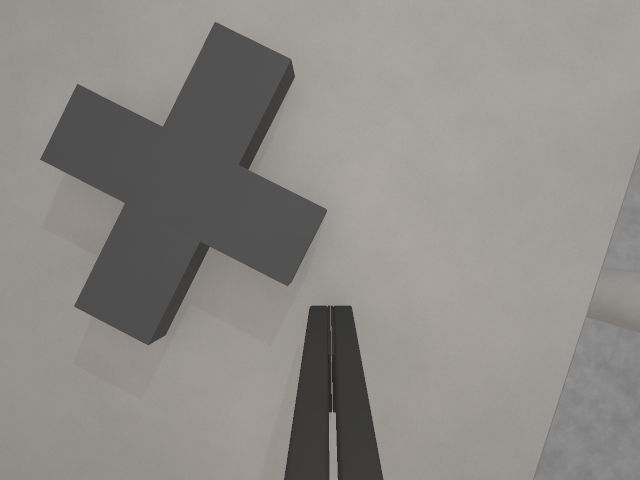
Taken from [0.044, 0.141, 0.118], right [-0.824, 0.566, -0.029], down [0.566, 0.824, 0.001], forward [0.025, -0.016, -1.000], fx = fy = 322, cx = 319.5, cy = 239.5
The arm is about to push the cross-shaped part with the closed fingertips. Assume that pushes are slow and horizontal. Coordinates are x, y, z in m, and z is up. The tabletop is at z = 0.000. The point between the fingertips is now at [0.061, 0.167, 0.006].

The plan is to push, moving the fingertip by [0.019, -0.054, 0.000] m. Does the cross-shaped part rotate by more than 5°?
No.

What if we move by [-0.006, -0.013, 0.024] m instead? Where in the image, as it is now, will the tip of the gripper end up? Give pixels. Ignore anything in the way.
[322, 299]

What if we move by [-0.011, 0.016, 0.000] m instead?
[383, 348]
